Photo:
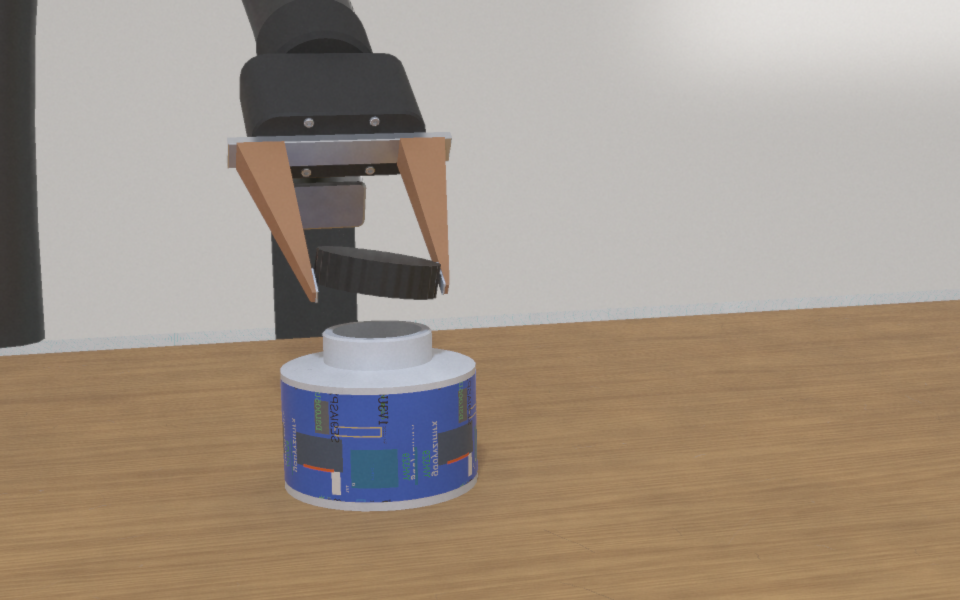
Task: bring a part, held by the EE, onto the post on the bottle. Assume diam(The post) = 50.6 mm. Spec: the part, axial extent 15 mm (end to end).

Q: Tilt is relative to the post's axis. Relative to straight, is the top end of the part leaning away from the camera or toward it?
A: It leans 2 degrees away from the camera.
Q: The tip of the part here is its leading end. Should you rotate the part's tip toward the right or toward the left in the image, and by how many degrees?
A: Toward the right, 9°
